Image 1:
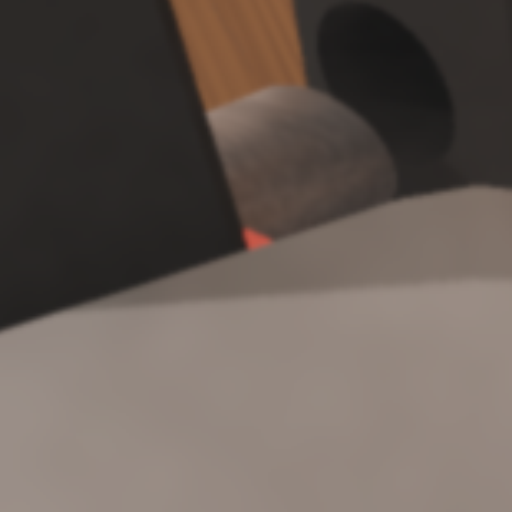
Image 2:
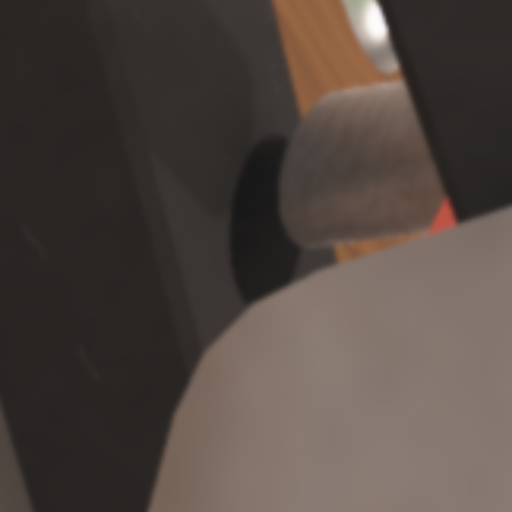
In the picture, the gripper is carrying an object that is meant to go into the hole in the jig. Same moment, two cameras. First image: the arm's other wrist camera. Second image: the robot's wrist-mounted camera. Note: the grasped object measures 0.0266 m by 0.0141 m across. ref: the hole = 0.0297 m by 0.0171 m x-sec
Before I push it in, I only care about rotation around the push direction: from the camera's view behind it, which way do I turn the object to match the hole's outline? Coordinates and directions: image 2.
Clockwise
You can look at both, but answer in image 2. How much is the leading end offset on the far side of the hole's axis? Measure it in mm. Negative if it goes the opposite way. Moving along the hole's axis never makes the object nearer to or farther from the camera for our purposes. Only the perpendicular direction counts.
-2.1
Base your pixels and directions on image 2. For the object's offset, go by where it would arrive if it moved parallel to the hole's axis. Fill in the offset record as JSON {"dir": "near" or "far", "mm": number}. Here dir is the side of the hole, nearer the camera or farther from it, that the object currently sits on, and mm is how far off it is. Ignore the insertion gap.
{"dir": "near", "mm": 2.1}
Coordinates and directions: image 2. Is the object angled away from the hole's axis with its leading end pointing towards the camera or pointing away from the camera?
away
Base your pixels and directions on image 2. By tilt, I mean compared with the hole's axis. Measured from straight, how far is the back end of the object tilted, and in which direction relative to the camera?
10°, toward the camera
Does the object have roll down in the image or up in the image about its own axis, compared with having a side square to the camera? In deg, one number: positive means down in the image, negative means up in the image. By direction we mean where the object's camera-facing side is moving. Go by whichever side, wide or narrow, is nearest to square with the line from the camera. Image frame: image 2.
23
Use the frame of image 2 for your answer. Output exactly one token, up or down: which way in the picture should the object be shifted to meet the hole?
down
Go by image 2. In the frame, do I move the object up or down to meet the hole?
down
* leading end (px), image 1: x=317, y=149
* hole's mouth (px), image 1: x=380, y=81
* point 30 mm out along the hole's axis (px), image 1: x=112, y=155
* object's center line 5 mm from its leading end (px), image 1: x=277, y=166
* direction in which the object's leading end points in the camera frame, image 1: [0.90, -0.33, 0.28]
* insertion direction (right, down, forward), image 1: [0.96, -0.25, 0.15]
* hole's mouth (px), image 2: x=270, y=219
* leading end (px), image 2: x=328, y=166
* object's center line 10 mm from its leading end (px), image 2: x=410, y=153
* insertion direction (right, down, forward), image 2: [-0.96, 0.17, 0.21]
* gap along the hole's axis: 8.2 mm
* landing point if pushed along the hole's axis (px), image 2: x=258, y=176
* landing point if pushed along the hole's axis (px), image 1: x=389, y=129
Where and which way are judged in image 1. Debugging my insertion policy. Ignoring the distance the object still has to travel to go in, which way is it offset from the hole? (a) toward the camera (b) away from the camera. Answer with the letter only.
b
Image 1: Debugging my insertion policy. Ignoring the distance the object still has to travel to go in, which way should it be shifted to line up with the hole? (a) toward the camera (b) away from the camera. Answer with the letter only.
a
